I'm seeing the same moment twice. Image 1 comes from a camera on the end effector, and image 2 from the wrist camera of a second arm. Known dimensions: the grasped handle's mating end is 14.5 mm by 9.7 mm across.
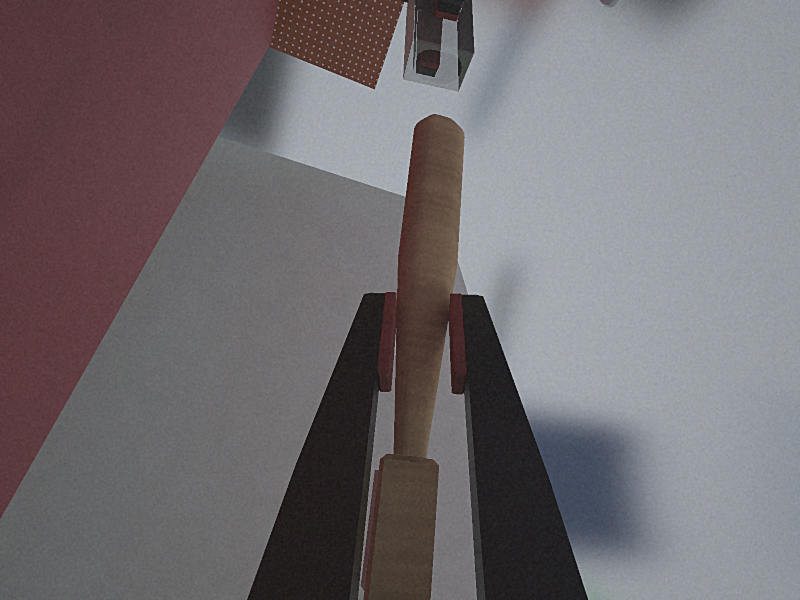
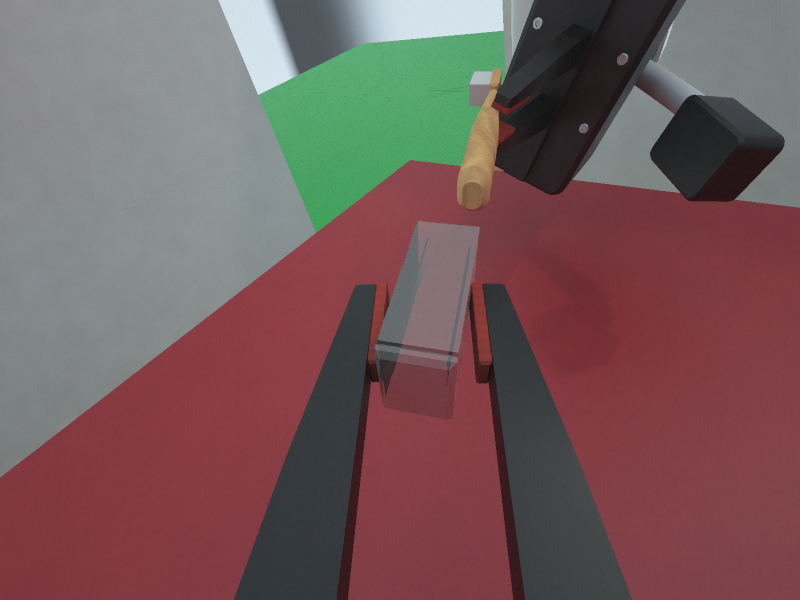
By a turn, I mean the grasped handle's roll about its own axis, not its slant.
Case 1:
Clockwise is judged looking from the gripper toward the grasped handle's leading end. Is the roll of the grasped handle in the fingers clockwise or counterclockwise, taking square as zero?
clockwise
